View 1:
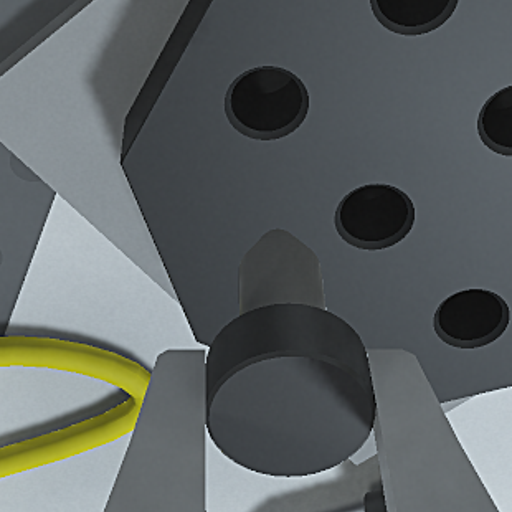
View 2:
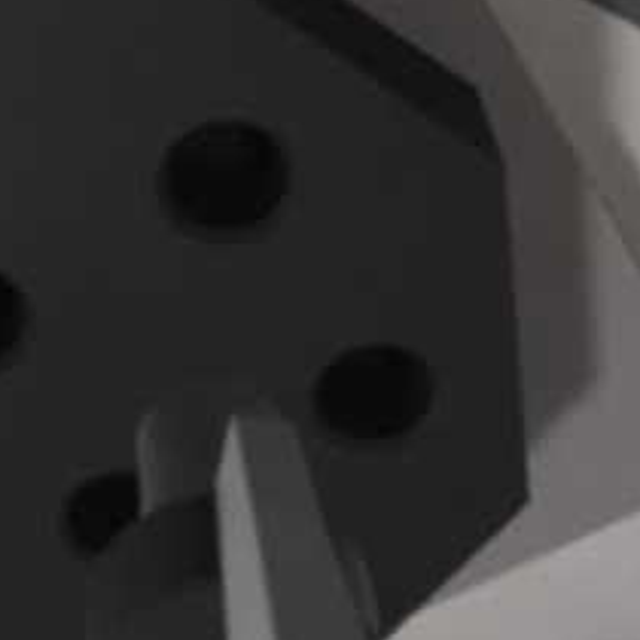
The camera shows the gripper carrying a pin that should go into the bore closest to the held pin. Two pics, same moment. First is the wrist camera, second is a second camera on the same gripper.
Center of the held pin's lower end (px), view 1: (277, 243)
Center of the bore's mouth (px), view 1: (266, 103)
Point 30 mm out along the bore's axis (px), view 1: (276, 203)
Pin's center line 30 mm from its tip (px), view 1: (287, 387)
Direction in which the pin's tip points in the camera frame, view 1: [0.01, -0.50, 0.87]
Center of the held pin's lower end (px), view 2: (205, 387)
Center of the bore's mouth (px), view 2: (228, 183)
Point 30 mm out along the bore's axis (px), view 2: (251, 364)
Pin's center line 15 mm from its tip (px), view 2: (217, 503)
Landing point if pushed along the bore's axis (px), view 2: (186, 178)
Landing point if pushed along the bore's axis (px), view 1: (266, 125)
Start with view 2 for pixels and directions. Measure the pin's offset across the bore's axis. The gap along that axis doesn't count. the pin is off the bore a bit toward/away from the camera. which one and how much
toward, 1.0 mm
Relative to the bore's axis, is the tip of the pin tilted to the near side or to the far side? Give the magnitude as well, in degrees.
Far side, 1 deg
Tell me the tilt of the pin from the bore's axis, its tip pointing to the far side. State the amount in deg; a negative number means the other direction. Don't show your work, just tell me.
1
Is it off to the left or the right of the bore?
left
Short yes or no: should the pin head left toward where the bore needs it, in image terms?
No
